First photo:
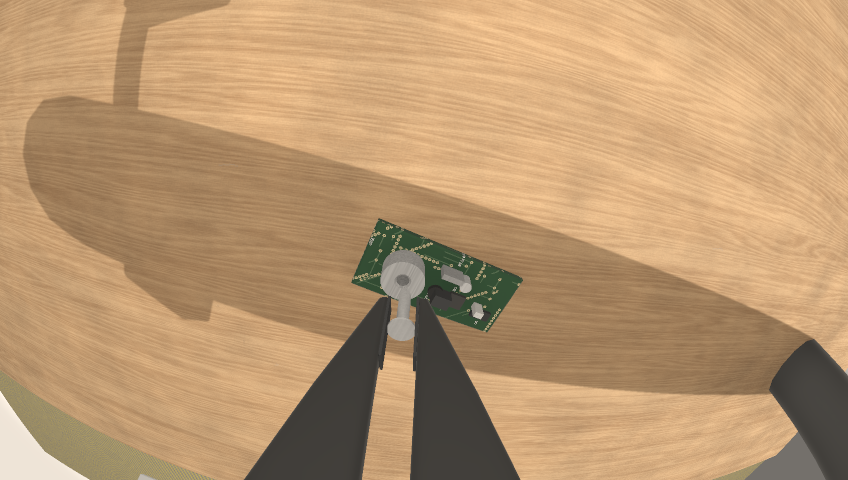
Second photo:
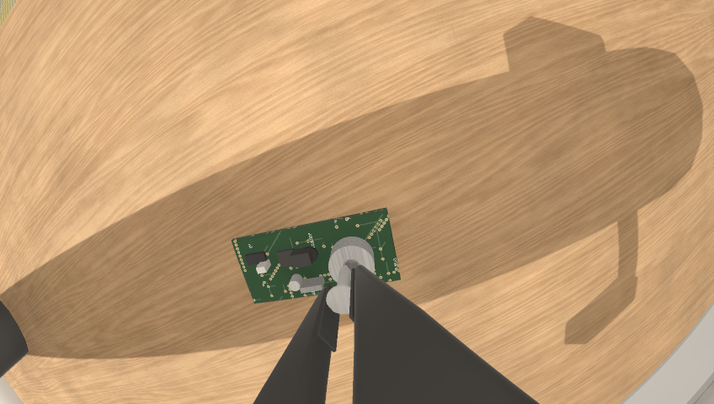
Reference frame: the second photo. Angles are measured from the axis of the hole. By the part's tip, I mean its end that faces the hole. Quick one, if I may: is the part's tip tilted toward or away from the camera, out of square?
Away
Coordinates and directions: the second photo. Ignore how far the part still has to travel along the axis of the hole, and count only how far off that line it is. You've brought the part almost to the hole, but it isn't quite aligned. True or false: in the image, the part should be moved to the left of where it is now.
False
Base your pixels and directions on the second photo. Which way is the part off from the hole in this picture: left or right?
left
